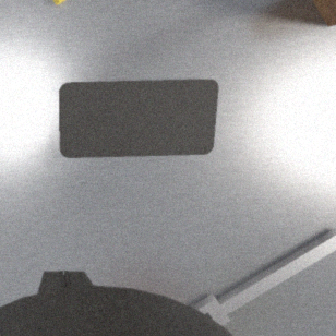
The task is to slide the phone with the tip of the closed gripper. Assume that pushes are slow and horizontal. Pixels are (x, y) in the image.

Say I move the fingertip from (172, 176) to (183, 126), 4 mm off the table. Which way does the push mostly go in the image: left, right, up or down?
up

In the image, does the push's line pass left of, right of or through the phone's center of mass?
Right of it

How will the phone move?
It slides, and turns counterclockwise by about 20° (seen from above).
